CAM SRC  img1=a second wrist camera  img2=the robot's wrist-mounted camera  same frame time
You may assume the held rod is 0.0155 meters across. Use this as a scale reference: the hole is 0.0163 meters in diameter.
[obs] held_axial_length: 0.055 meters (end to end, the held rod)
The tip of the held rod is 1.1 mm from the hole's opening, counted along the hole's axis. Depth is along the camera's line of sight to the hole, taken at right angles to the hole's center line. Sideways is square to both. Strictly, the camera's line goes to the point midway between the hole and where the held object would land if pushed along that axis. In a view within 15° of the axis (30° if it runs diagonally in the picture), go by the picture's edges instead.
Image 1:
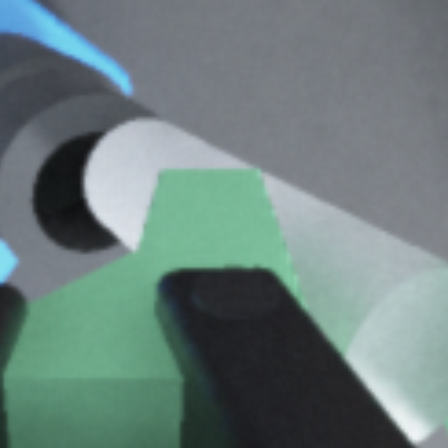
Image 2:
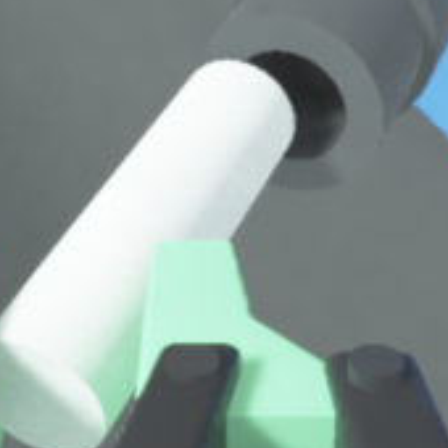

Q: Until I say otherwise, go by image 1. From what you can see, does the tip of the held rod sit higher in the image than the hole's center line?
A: yes

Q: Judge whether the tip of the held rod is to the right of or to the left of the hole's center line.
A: right

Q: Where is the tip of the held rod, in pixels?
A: (141, 177)

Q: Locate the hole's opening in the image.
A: (93, 193)

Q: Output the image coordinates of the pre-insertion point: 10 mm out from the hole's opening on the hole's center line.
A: (121, 217)

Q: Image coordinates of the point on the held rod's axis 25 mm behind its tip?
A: (233, 240)

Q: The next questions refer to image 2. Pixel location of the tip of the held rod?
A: (239, 113)

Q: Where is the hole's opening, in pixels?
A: (286, 107)

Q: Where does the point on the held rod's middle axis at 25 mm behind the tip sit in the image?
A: (160, 223)

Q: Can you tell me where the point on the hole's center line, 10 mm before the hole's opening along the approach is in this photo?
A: (259, 148)

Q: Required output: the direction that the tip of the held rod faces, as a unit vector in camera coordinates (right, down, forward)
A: [0.36, -0.64, 0.68]

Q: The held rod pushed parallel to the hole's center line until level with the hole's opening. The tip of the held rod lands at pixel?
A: (242, 109)

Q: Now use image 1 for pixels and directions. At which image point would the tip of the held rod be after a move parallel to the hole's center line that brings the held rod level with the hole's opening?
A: (138, 175)

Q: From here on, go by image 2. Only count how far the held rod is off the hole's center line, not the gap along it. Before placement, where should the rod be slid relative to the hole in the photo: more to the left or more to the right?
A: It should be slid more to the right.

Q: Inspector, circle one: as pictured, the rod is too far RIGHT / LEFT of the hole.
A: Left
